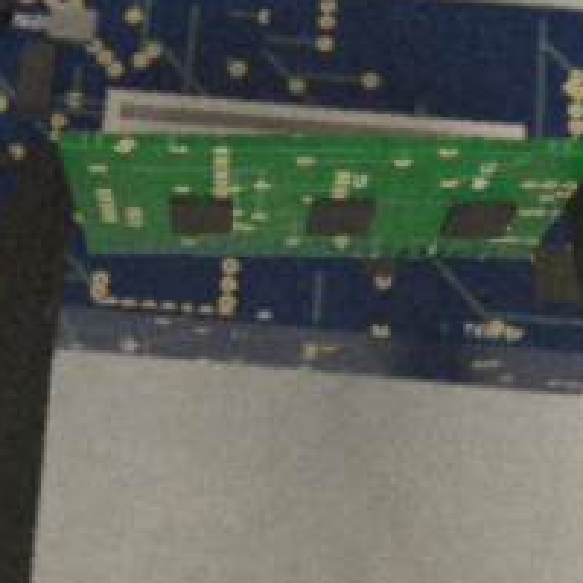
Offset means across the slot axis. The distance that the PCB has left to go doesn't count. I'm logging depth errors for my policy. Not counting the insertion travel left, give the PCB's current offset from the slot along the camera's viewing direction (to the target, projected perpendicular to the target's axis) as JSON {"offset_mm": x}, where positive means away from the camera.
{"offset_mm": -21}
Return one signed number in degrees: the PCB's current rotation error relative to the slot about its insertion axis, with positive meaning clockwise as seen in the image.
-4.6
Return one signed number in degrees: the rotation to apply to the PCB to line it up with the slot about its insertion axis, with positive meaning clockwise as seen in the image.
4.6
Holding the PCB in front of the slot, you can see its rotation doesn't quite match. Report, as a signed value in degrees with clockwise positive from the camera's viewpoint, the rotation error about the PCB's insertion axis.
-4.6 degrees
